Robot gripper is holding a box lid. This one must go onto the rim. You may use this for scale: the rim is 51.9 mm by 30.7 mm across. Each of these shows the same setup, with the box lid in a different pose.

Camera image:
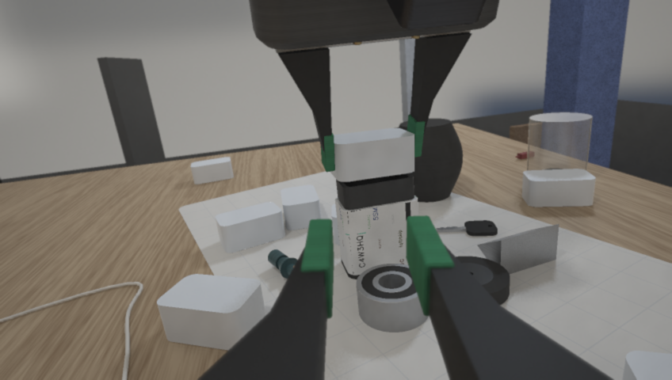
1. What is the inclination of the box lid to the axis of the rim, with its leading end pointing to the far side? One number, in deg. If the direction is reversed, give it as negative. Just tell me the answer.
0
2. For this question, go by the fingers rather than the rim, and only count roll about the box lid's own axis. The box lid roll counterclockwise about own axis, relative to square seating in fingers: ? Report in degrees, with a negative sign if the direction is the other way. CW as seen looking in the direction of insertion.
0
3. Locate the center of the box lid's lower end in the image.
[371, 170]
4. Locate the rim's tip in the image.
[373, 177]
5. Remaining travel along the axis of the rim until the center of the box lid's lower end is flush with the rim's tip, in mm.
4 mm

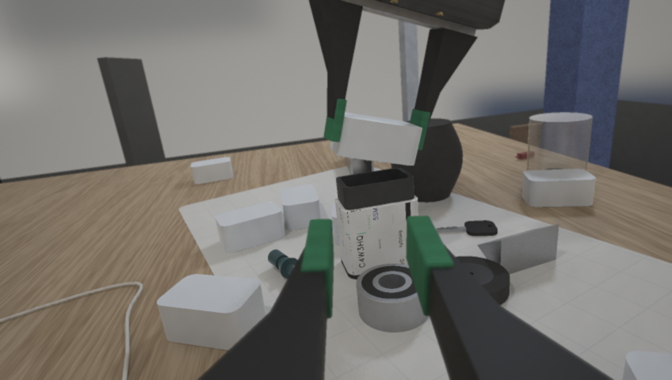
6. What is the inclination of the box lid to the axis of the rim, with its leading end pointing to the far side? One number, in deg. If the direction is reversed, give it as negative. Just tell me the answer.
-4
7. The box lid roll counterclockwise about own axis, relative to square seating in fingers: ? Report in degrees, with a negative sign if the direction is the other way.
-12
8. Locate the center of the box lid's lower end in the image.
[371, 155]
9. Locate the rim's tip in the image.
[373, 177]
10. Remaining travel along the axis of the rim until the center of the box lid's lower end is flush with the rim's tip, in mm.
15 mm

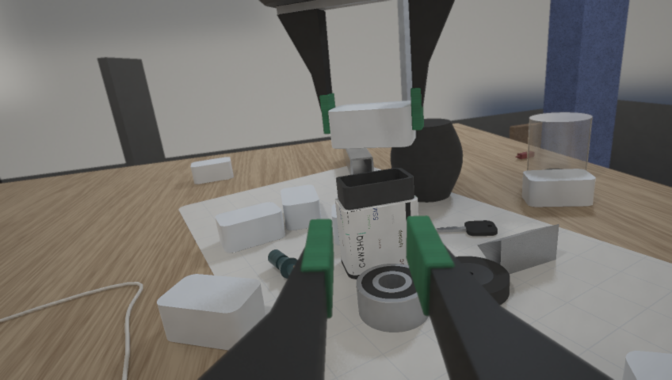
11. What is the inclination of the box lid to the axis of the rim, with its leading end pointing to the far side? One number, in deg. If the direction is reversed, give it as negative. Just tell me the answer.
0
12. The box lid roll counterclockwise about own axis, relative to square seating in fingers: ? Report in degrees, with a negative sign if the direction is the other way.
0
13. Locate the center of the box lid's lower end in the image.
[374, 142]
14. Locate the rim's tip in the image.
[373, 177]
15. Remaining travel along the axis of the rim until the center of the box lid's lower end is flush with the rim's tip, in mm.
24 mm

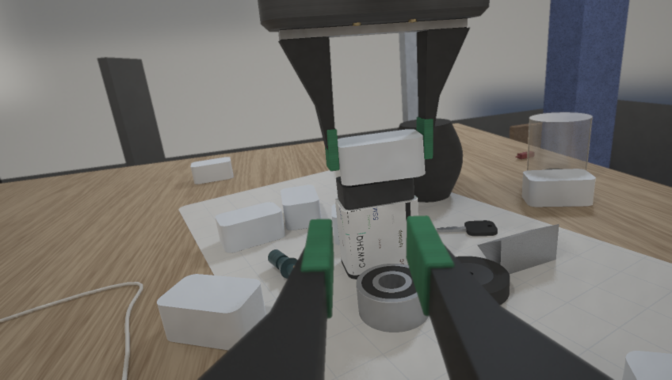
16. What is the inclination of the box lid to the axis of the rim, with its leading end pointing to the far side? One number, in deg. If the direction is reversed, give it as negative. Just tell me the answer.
-1
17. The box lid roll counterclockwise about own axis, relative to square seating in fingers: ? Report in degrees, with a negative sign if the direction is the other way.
-11
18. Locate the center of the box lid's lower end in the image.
[381, 174]
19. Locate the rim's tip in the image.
[373, 177]
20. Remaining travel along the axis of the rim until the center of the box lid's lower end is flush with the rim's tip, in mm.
3 mm

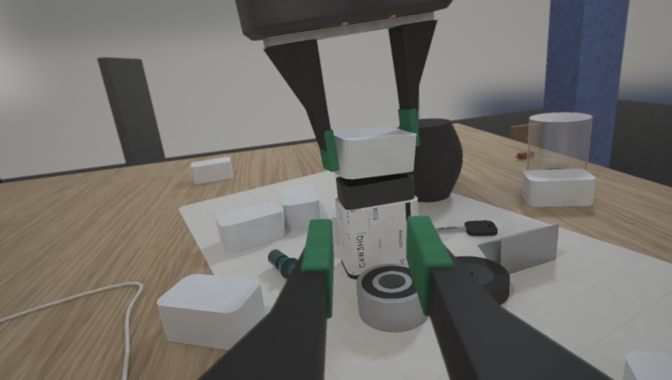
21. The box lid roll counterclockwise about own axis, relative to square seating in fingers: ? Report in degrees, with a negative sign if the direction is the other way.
0
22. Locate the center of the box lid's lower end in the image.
[370, 169]
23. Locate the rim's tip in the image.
[373, 177]
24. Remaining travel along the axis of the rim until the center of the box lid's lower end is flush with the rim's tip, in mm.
6 mm

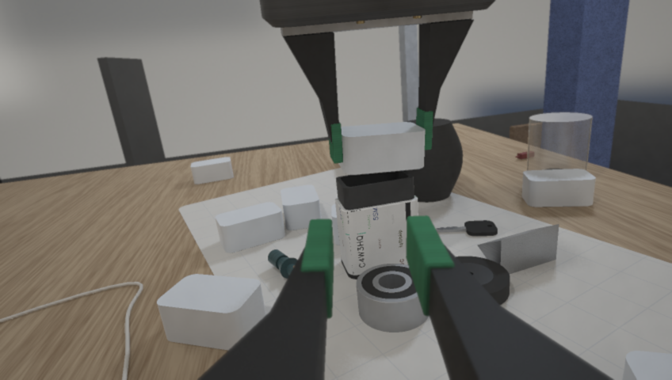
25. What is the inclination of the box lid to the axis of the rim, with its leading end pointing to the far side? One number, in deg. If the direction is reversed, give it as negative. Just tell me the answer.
2
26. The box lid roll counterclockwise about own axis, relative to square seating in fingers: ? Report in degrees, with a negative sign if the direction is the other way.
-3
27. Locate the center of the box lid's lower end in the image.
[380, 164]
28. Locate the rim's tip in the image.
[373, 177]
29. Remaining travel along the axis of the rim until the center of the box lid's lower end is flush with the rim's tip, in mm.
8 mm

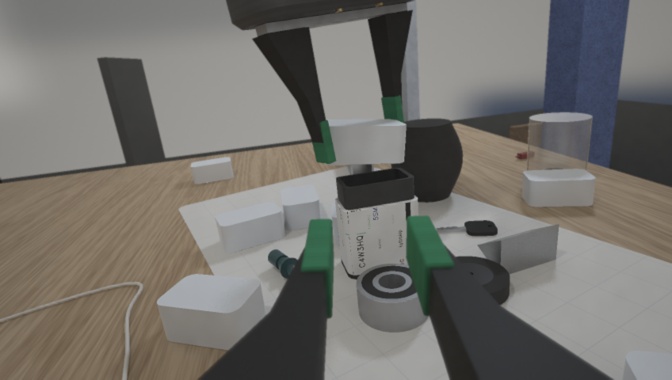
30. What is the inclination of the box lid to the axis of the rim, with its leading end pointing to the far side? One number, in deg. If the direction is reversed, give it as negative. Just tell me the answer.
-2
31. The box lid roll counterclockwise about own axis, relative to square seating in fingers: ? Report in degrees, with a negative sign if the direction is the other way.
-32
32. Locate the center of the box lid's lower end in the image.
[360, 158]
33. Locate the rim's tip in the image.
[373, 177]
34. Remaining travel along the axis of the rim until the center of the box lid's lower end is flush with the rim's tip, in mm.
14 mm

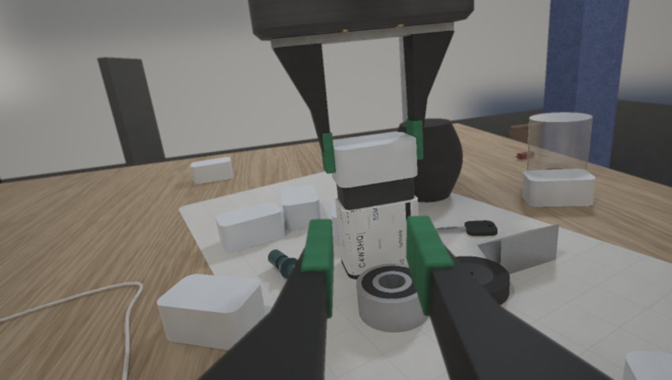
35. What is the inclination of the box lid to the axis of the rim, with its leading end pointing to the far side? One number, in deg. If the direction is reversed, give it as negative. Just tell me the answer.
0
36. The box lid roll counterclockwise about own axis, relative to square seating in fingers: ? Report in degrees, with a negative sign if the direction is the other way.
0
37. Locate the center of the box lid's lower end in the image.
[373, 175]
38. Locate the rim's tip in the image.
[373, 177]
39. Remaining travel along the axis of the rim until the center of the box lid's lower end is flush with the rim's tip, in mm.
1 mm
